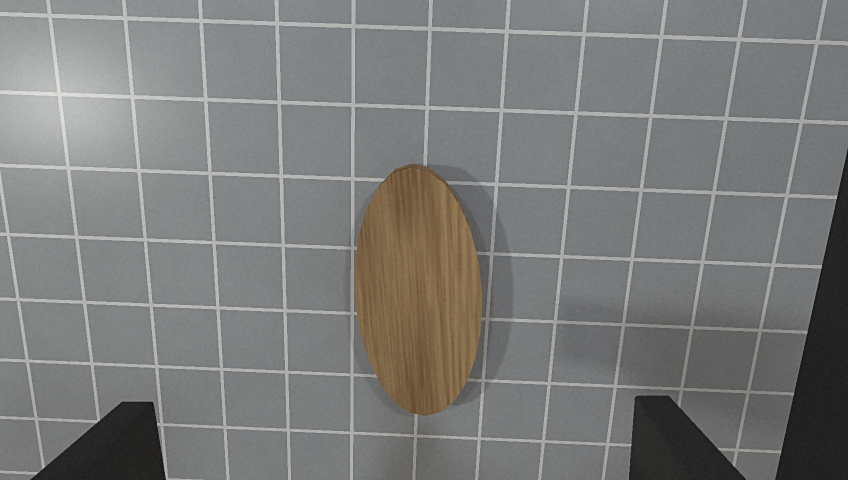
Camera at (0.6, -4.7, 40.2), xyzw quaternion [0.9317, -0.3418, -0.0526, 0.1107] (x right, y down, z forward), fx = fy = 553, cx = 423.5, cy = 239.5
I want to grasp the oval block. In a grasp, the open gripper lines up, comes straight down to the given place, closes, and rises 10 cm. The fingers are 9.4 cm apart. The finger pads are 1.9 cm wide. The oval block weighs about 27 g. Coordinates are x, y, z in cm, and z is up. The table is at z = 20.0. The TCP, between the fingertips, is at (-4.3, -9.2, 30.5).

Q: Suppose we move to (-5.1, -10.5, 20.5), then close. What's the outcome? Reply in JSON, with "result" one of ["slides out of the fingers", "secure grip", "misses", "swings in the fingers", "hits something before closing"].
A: {"result": "secure grip"}

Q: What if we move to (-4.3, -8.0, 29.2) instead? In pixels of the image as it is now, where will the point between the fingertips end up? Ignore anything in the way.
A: (363, 372)
